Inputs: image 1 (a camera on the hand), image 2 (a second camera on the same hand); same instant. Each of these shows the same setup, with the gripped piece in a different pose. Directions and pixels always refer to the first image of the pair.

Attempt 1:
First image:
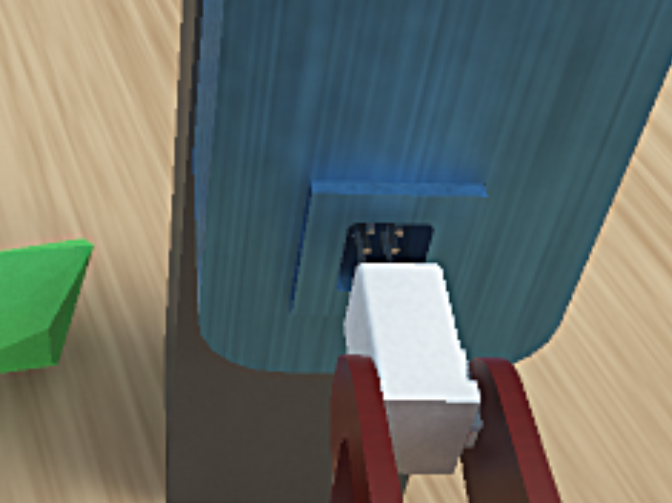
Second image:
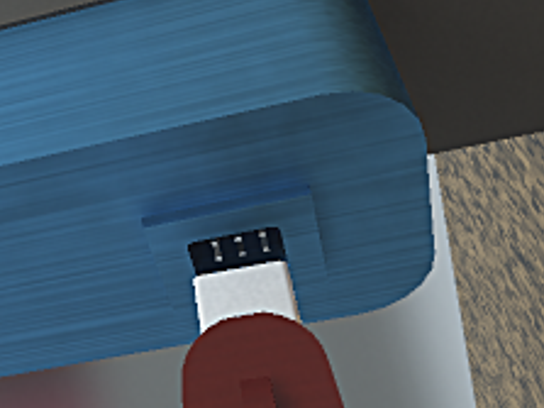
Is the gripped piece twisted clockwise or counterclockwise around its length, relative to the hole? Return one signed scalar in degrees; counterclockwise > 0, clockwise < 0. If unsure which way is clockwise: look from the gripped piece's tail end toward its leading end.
0
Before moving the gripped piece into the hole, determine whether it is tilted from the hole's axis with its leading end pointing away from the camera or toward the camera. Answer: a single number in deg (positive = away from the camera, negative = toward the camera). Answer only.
0
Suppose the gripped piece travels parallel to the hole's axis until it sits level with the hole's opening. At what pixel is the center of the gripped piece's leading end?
(383, 259)

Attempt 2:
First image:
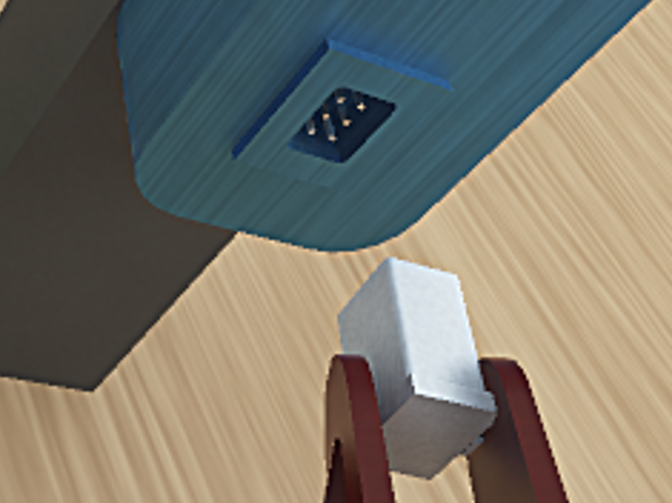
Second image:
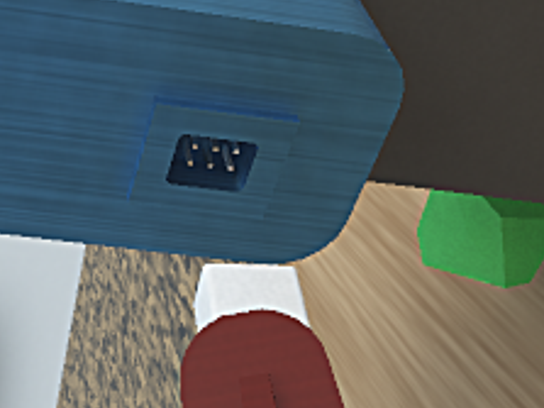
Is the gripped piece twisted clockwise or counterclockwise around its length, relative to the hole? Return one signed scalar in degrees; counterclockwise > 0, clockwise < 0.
7
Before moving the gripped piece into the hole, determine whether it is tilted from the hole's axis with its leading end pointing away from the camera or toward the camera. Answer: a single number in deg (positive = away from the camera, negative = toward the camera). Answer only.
6
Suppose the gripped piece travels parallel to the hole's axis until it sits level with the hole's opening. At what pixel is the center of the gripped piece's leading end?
(342, 125)

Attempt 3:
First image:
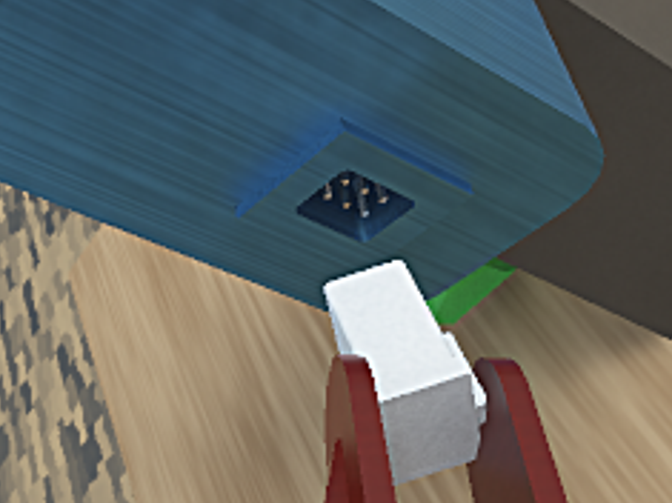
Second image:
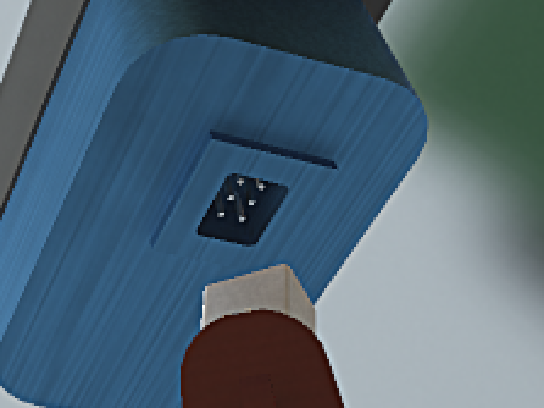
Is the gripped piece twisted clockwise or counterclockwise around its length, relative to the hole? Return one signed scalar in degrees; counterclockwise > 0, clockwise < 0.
-40
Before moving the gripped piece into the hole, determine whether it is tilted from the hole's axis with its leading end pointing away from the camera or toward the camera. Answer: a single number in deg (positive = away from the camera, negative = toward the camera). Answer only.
10
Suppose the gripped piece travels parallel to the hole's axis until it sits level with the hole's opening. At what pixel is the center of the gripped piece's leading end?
(344, 203)

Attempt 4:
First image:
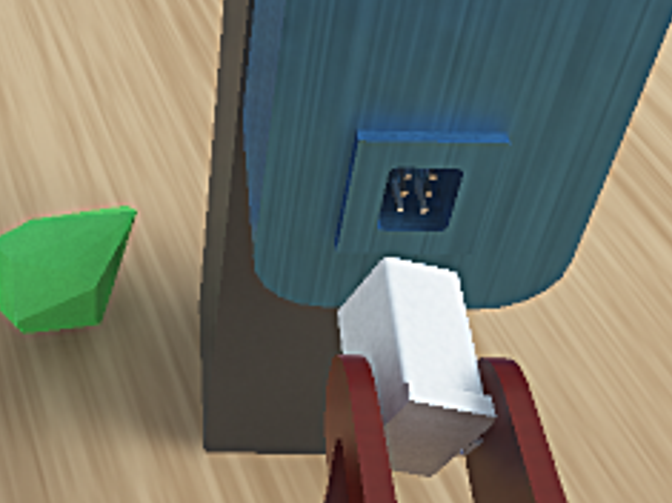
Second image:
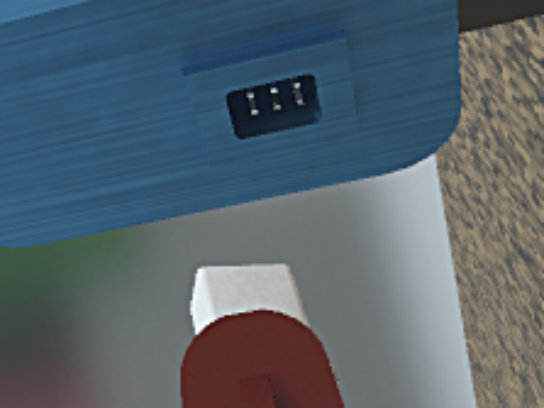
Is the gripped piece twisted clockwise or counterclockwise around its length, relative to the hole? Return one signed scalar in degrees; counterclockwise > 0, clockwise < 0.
-18
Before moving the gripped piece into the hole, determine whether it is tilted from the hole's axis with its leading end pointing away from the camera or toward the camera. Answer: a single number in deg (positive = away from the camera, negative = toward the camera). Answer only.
-3
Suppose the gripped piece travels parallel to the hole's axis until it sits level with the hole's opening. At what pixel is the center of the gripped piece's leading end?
(367, 146)

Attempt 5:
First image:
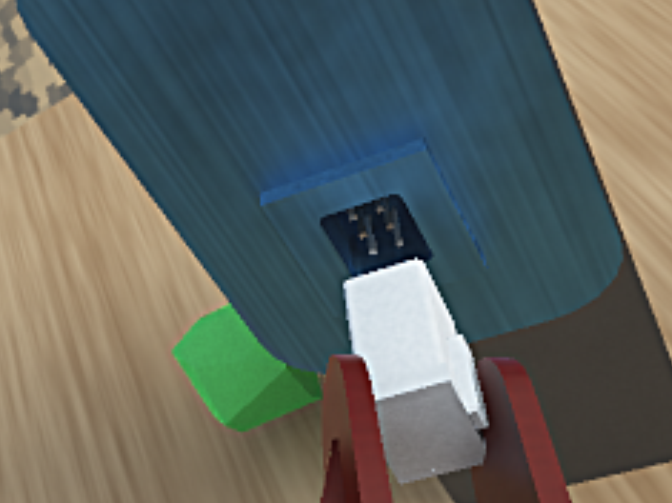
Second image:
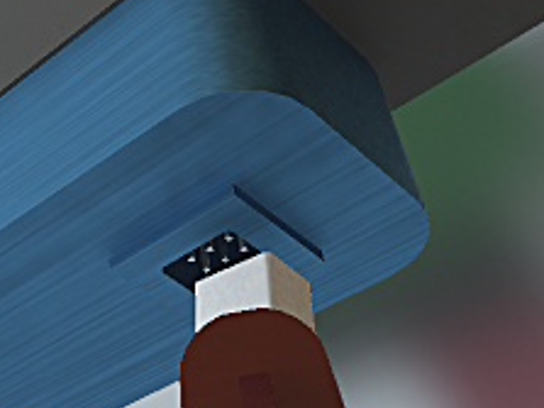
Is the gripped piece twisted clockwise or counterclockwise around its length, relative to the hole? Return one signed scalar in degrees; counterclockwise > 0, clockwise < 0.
-1
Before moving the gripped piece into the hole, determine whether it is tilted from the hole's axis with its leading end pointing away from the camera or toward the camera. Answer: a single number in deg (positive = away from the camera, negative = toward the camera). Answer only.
5
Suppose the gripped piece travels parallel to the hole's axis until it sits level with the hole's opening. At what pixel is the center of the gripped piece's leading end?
(391, 265)
